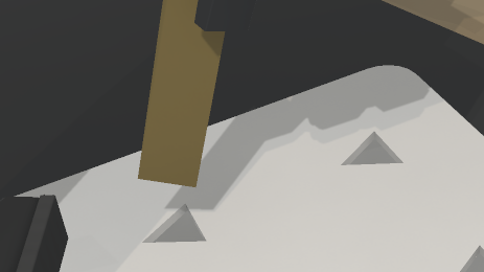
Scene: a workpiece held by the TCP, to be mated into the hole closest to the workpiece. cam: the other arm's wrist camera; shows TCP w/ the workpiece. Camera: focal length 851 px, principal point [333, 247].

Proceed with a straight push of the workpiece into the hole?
Not yet. Tilt the workpiece's top 22° left and 4° towards the camera, pivoting on its bottom. Twist it 11° clockwise, as seen from its top. Move the workpiece 2 mm left and 1 mm away from the camera. Then guide it straight in.
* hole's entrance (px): [177, 228]
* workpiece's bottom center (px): [167, 174]
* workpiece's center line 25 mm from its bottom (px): [180, 97]
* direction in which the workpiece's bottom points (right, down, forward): [-0.24, 0.81, 0.53]
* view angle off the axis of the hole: 50°
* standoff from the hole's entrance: 22 mm
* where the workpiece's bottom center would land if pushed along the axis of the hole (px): [184, 229]
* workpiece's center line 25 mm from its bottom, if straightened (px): [145, 103]
